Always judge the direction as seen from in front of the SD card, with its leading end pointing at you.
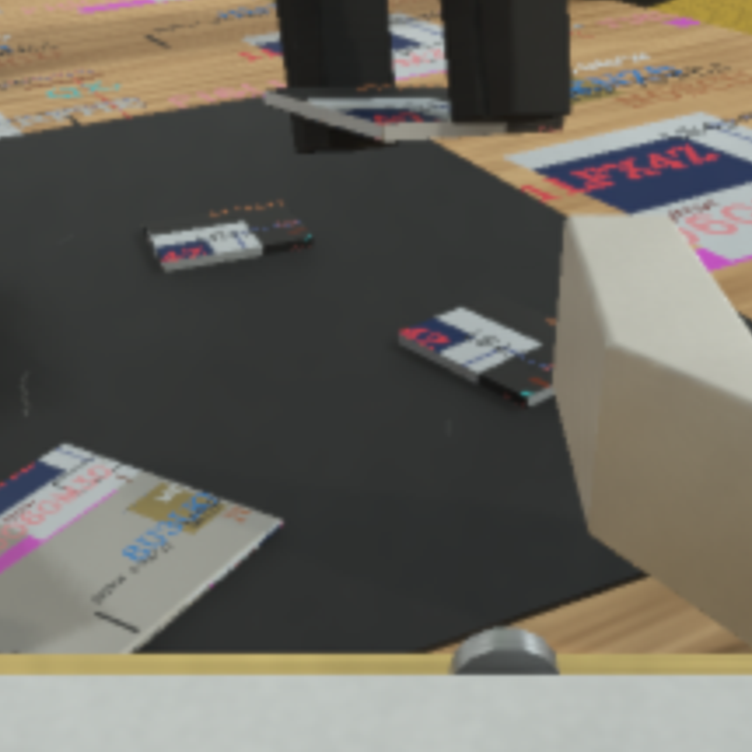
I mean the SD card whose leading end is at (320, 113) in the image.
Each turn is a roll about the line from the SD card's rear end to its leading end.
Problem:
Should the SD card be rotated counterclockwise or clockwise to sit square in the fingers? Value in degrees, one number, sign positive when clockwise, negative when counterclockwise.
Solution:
-18.2
